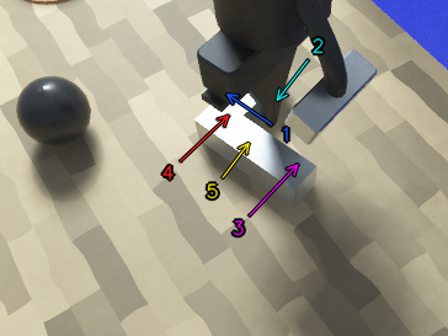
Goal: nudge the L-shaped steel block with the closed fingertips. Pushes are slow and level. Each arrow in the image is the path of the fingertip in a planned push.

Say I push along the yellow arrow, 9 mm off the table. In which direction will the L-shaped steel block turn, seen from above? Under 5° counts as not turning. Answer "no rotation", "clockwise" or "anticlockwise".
no rotation
